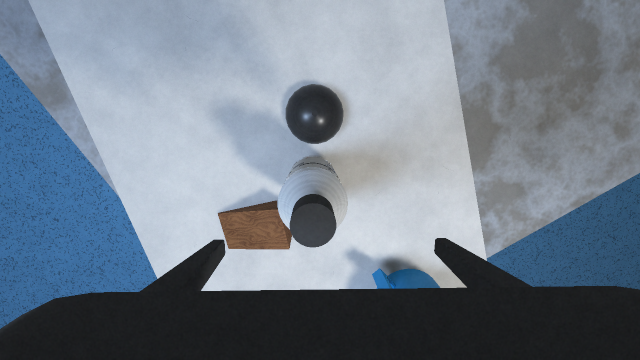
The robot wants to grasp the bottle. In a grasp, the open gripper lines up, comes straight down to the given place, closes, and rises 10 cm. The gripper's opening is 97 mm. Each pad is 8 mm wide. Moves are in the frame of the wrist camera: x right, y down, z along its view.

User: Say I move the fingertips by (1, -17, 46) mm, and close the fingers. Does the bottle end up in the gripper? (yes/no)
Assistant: no

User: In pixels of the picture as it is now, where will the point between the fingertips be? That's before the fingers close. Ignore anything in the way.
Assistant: (329, 201)

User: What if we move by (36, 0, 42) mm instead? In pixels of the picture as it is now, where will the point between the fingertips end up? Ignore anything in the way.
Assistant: (385, 228)

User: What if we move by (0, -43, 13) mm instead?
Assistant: (330, 155)

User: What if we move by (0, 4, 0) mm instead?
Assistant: (331, 255)

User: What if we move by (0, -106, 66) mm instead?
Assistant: (327, 74)
